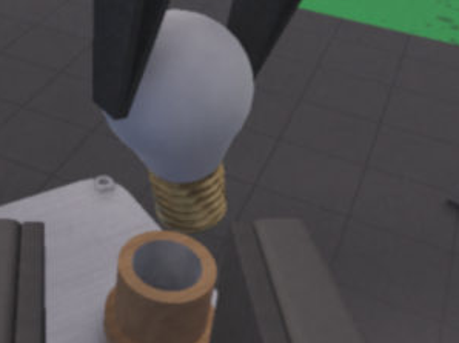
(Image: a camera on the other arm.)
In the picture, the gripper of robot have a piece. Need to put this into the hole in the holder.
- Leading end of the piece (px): [191, 208]
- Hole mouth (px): [166, 264]
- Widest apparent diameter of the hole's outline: 72 px
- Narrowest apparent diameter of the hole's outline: 51 px
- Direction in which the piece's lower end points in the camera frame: [0.20, 0.80, 0.57]
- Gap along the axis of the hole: 18.8 mm
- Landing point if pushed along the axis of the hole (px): [180, 276]
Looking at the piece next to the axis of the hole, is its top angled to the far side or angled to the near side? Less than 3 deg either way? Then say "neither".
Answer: Near side
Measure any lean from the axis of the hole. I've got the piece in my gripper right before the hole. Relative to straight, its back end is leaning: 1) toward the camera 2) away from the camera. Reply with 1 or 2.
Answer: 1
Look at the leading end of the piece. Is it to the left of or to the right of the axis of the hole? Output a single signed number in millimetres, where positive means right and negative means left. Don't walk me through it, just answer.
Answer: 3.2
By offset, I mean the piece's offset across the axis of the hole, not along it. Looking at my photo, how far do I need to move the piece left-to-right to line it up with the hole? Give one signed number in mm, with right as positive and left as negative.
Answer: -3.2 mm
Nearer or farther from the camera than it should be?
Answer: nearer
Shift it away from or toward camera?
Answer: Away
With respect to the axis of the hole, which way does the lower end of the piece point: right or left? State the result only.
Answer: Right
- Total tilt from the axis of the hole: 13 deg
